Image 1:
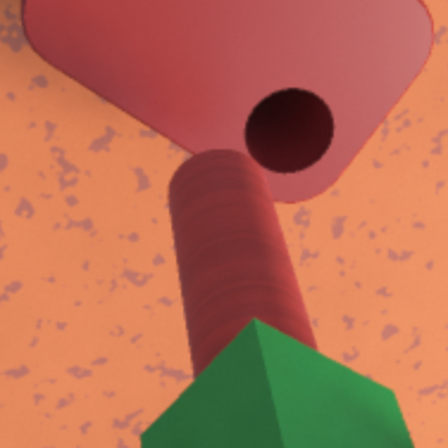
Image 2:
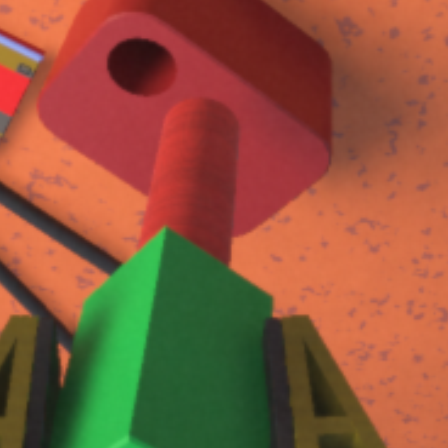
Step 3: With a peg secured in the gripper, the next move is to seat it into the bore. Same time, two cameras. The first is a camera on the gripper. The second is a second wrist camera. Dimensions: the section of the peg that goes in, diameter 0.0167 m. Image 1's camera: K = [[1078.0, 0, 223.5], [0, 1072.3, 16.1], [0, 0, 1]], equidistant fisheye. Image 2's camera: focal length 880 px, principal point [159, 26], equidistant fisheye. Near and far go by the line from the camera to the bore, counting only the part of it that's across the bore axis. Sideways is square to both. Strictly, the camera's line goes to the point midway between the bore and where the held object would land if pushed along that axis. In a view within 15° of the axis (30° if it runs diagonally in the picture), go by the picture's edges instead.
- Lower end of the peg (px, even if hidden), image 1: [216, 186]
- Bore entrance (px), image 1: [289, 131]
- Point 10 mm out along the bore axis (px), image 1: [302, 151]
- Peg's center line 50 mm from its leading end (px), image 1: [260, 385]
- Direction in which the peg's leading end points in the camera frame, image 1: [-0.12, -0.38, 0.92]
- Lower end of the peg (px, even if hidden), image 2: [202, 125]
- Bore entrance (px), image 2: [141, 67]
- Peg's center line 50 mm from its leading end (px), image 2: [180, 276]
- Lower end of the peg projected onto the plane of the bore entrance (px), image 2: [212, 71]
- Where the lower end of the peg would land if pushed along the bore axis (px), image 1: [198, 141]
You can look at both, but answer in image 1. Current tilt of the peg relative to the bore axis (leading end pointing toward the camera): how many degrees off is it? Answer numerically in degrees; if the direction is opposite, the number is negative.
+5
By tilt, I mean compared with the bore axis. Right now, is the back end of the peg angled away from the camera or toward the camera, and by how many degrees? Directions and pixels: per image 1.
Away from the camera, 5 degrees
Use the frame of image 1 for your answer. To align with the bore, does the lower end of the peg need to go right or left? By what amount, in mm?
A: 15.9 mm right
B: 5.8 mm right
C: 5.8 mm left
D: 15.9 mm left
A
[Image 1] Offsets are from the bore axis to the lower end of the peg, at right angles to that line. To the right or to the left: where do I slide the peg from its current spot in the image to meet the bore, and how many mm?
To the right, 15.9 mm
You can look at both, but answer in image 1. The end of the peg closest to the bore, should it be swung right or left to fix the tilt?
It should be swung left.
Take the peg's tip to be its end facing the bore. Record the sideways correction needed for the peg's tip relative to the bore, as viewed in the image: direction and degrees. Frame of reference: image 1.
Left, 6°
